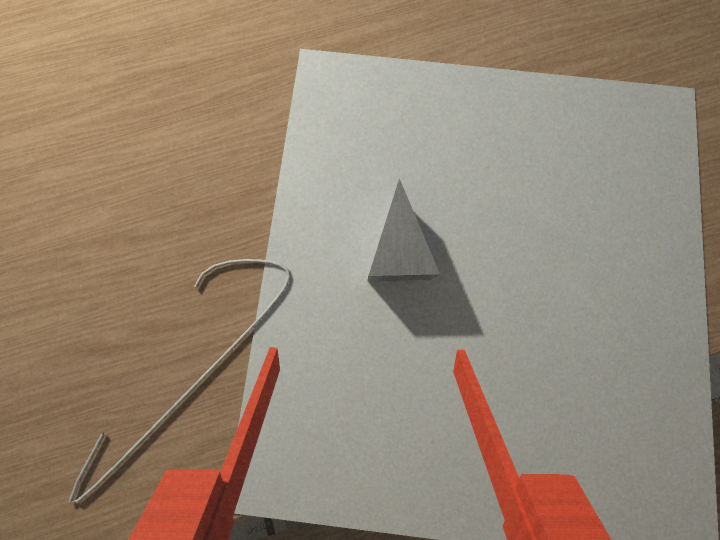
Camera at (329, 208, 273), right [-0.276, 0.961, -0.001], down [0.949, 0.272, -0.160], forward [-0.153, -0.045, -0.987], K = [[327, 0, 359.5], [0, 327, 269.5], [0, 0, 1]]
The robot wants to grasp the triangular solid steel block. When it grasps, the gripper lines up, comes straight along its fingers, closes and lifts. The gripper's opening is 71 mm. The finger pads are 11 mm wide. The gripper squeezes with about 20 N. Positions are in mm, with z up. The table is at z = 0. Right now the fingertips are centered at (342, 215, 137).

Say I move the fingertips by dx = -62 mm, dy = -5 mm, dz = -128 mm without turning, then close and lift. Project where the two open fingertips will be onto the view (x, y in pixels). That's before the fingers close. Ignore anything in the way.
(335, 264) and (421, 265)

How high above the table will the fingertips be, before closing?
9 mm

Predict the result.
A finger hits the triangular solid steel block on the way in.

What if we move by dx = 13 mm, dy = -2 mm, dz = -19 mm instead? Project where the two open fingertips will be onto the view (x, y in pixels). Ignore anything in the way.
(276, 380) and (432, 382)

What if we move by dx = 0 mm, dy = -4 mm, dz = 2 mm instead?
(267, 354) and (444, 356)

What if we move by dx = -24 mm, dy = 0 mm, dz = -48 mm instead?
(313, 305) and (440, 307)

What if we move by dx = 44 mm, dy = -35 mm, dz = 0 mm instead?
(158, 443) and (340, 445)

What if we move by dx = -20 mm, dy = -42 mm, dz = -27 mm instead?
(225, 288) and (366, 290)

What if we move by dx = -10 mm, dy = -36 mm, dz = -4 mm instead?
(209, 308) and (375, 310)

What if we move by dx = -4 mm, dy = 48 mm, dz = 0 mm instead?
(394, 382) and (572, 384)

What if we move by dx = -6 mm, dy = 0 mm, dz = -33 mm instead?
(298, 339) and (438, 341)
